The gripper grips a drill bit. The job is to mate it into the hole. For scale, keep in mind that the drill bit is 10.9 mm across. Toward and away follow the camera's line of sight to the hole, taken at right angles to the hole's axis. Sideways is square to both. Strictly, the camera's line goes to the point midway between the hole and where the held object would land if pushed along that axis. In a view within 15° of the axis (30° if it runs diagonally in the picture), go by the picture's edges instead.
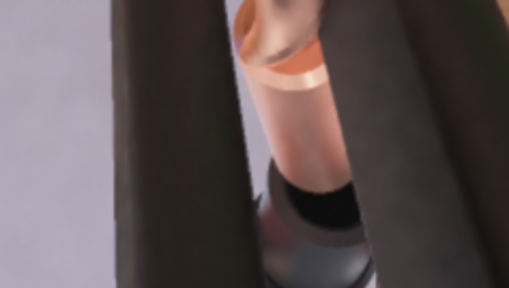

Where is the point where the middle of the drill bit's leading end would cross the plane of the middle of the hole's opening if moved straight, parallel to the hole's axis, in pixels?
(313, 166)
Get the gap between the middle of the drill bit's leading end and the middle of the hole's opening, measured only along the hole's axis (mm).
7.1 mm
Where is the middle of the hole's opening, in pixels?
(332, 182)
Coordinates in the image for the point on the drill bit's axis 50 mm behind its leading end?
(287, 12)
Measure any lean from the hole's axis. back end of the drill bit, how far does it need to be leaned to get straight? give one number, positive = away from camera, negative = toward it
+8°
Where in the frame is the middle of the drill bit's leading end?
(318, 148)
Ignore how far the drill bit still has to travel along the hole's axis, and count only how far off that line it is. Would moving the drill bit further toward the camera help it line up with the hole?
Yes
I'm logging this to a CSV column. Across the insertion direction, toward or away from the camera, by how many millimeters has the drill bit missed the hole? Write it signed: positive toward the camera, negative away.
-1.0
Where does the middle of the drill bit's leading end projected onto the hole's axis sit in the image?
(339, 164)
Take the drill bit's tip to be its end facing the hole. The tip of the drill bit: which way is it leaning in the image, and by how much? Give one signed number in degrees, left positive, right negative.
-7°
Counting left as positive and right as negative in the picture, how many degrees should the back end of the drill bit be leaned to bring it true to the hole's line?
-7°
